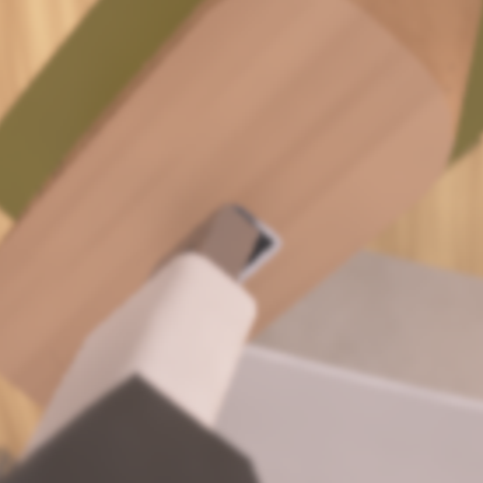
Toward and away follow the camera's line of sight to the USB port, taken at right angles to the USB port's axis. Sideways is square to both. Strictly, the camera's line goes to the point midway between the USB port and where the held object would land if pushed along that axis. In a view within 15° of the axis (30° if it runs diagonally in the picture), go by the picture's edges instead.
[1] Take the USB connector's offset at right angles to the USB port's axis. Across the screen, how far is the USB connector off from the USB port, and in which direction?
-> 1.6 mm to the left
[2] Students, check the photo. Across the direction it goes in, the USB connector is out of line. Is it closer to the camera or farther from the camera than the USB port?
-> Closer
